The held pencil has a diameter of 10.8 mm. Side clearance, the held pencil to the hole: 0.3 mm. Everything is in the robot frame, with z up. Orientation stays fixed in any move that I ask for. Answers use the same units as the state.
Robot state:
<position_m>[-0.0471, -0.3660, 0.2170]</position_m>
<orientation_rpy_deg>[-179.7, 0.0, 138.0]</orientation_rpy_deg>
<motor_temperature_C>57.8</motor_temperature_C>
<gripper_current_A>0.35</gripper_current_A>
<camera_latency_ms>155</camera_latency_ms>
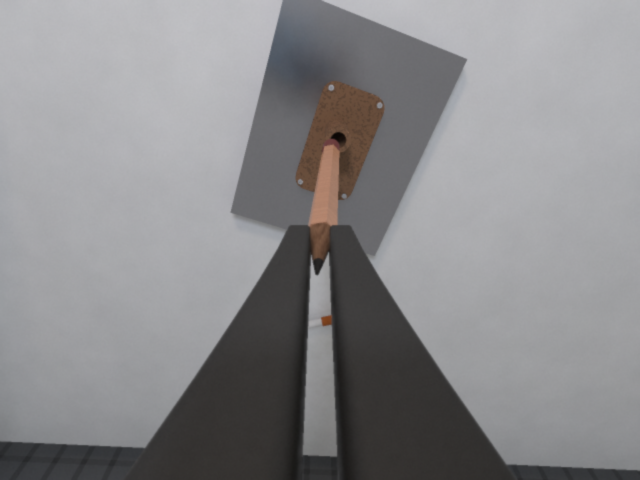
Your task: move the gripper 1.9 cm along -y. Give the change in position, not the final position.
[0.0000, -0.0190, 0.0000]
